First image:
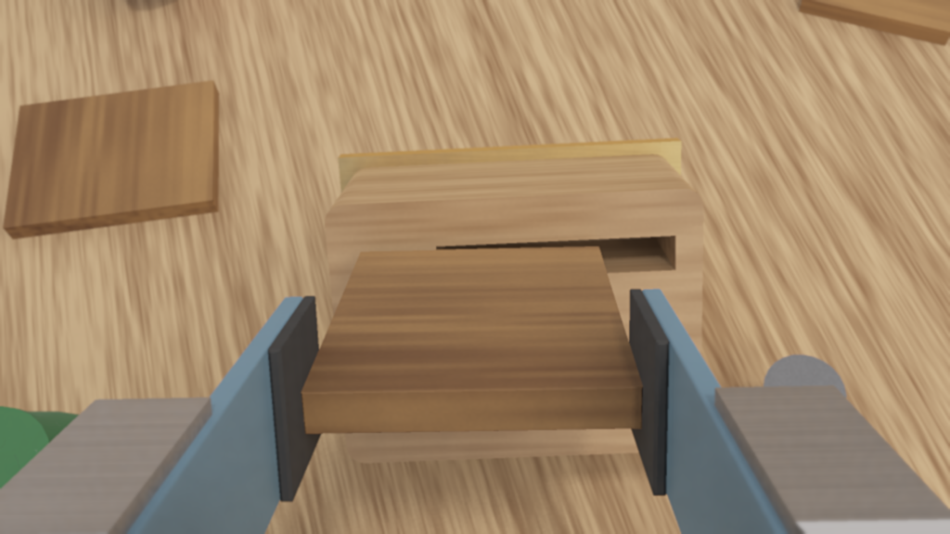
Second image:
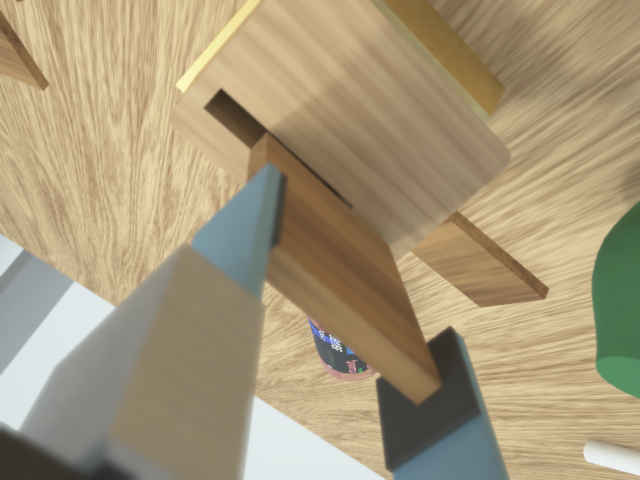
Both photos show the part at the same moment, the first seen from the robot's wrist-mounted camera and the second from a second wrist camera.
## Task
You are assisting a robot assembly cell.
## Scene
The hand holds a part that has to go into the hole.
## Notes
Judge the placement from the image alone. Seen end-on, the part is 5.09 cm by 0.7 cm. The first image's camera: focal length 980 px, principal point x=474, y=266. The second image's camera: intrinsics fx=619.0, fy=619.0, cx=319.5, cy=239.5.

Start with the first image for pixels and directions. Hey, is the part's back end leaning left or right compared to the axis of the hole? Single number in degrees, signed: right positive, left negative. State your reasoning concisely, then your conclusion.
Leading end at x=479, y=264
50 mm back along its center line: x=474, y=361
If it were straight, that would be at x=475, y=349
The difference has a component of 2.6 px left
At about 6.0 px/mm, that's 2.6 / 6.0 = 0.4 mm
Its back end leans asin(0.4 / 50) = 0° that way
Answer: 0

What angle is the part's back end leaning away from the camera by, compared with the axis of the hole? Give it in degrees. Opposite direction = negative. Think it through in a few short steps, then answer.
If it were straight, the part would be seen about 16° from end-on
It's seen about 19° from end-on
Its back end leans 19 - 16 = 3° away from the camera, so its leading end points toward the camera
Answer: 3

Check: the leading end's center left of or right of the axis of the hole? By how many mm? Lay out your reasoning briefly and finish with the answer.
Leading end at x=479, y=264, hole at x=555, y=258
Gap along the axis ≈ 2.6 mm
Pushed straight in, it lands at x=479, y=260
Its miss has a component of 76.0 px left
Scale that way ≈ 4.61 px/mm
Offset = 76.0 / 4.61 = 16.5 mm
Answer: Left, 16.5 mm

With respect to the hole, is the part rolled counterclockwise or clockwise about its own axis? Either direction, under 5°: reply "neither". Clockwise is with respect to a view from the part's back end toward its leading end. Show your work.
Across its leading end, its midline runs from x=361, y=266 to x=598, y=261
Matched to the hole, that would run from x=361, y=269 to x=598, y=259
So it's rolled about 1° clockwise
Answer: neither
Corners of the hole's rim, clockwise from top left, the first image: x=435, y=246, x=675, y=235, x=675, y=270, x=438, y=280
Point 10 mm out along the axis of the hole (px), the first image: x=558, y=271
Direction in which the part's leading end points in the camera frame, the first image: [0.02, -0.33, 0.94]
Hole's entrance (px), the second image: x=281, y=159
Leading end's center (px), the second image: x=322, y=199
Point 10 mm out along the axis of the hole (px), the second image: x=280, y=171
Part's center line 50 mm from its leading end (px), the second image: x=338, y=282
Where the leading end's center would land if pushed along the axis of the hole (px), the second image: x=322, y=195

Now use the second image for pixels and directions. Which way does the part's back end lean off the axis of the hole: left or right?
Right
